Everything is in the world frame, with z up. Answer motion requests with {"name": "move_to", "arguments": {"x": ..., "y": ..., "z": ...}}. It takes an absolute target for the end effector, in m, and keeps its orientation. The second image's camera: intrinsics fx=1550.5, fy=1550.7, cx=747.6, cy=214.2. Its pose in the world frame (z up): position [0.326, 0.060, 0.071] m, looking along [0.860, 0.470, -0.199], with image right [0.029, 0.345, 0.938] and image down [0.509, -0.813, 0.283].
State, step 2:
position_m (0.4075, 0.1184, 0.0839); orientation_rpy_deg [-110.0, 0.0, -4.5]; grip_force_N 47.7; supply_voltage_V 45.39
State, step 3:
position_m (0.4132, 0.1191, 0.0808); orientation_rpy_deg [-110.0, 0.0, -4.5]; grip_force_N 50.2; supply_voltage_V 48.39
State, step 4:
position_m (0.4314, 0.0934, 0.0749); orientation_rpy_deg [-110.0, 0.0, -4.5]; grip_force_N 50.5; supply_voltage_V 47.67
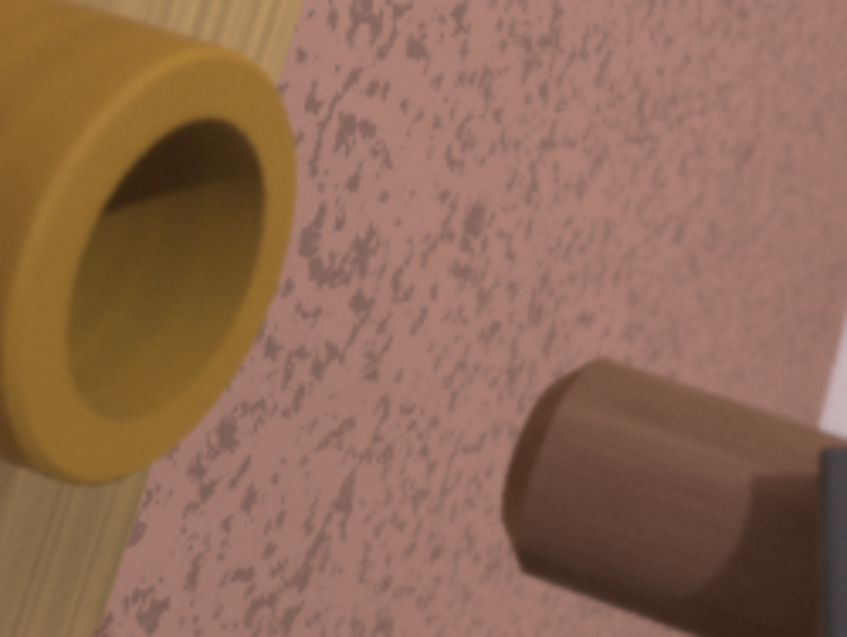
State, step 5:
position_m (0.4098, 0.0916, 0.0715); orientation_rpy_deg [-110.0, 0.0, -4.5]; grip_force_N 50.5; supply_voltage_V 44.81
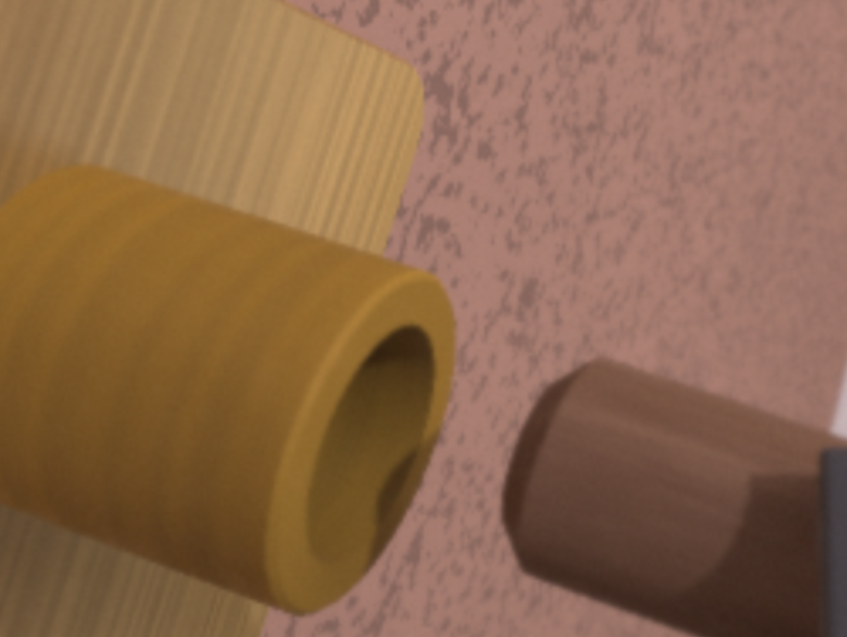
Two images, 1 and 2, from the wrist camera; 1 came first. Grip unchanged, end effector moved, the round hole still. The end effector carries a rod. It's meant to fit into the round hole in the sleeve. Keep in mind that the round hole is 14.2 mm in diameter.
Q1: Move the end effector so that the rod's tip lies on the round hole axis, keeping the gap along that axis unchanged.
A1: {"name": "move_to", "arguments": {"x": 0.4082, "y": 0.0886, "z": 0.0715}}

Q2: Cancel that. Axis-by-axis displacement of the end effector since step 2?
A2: (0.0023, -0.0268, -0.0124)
